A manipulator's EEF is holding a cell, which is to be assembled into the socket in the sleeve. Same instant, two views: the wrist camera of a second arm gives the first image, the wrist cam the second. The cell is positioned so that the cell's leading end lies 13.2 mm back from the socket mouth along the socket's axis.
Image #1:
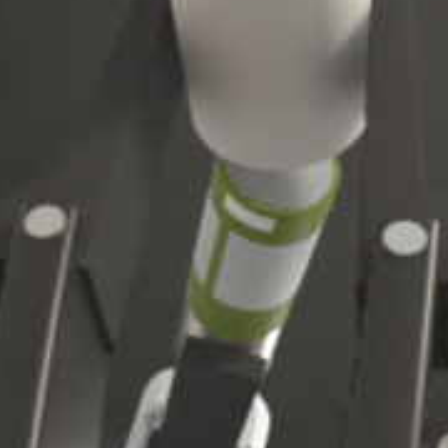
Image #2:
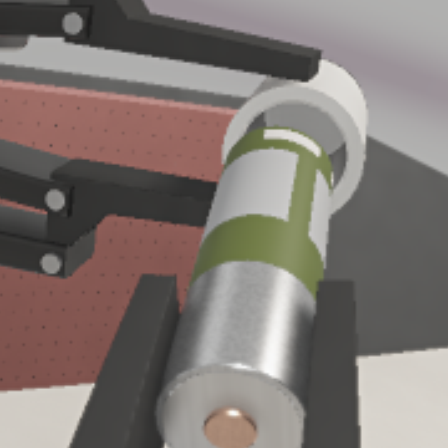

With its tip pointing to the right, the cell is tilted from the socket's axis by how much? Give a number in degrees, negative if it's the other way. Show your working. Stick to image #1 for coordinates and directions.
Tip at (279, 163)
50 mm back along its center line: (235, 307)
If it were straight, that would be at (298, 321)
The difference has a component of 61.0 px to the left
At about 4.85 px/mm, that's 61.0 / 4.85 = 12.6 mm
Its back end leans asin(12.6 / 50) = 15° that way, so its tip points to the right
=> 15
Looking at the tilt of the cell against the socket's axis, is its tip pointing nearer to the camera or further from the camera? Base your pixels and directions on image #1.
nearer
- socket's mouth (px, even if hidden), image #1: (281, 101)
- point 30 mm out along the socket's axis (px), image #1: (292, 217)
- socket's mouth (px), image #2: (292, 156)
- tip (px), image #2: (278, 174)
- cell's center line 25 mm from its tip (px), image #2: (264, 245)
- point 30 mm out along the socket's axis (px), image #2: (278, 192)
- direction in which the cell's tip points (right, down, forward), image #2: [-0.02, -0.56, 0.83]
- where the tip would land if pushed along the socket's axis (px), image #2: (284, 160)
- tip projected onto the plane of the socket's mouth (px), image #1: (273, 108)
